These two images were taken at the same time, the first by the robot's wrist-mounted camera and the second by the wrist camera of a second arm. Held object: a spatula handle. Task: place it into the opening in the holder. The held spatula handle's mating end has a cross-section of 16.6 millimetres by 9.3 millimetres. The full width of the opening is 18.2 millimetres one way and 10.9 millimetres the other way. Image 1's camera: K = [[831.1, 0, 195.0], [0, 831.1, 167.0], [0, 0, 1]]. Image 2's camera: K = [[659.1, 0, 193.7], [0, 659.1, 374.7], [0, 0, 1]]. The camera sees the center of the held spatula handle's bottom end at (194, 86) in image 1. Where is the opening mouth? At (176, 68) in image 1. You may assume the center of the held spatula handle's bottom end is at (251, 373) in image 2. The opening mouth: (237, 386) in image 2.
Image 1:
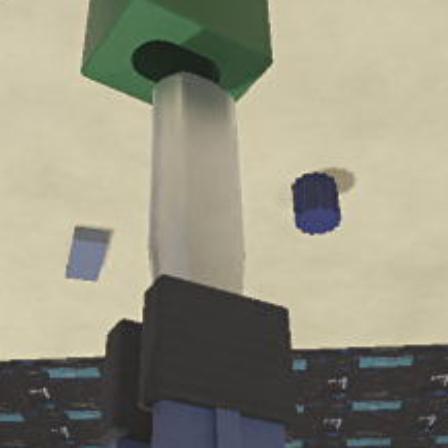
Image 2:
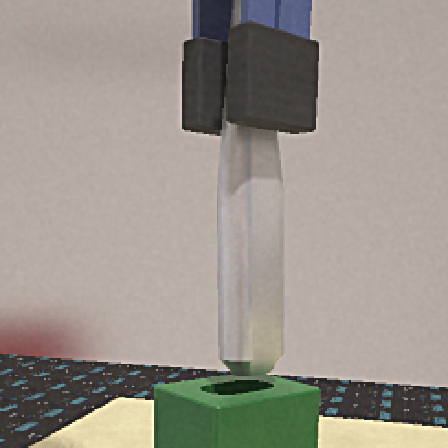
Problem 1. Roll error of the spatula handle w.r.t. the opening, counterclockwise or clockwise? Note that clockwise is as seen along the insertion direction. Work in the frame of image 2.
Counterclockwise
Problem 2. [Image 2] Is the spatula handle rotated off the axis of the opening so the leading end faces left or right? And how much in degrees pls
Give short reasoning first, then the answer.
Leading end at (251, 373)
30 mm back along its center line: (250, 238)
If it were straight, that would be at (256, 238)
The difference has a component of 5.5 px left
At about 4.6 px/mm, that's 5.5 / 4.6 = 1.2 mm
Its tail end leans asin(1.2 / 30) = 2° that way, so its leading end points right
Answer: Right, 2°
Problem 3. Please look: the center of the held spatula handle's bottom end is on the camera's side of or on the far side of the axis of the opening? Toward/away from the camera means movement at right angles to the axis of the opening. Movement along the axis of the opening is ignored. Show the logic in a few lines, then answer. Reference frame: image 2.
Image 2: leading end at (251, 373), opening at (237, 386)
Image 1: leading end at (194, 86), opening at (176, 68)
Let g be the gap along the axis, d the offset away from image 2's camera, and s the offset to the right in image 2
s ≈ 3.1 mm
In image 2 it looks 3.2 mm out along the axis: 0.97 g + 0.22 d = 3.2
In image 1 it looks 3.5 mm across the axis (right is positive): 0.94 d + 0.33 s = 3.5
Solving: g = 2.7 mm, d = 2.6 mm
Answer: Far side
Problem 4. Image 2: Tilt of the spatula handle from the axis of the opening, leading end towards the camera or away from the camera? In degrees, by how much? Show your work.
If it were straight, the spatula handle would be seen about 78° from end-on
It's seen about 80° from end-on
Its tail end leans 80 - 78 = 2° away from the camera, so its leading end points towards the camera
Answer: Towards, 2°
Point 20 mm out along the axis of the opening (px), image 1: (174, 146)
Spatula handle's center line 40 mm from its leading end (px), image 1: (197, 255)
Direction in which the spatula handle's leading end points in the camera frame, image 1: [-0.01, -0.74, 0.67]
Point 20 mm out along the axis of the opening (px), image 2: (240, 297)
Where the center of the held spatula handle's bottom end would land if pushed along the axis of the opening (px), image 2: (251, 384)
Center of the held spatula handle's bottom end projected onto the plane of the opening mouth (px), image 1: (194, 76)
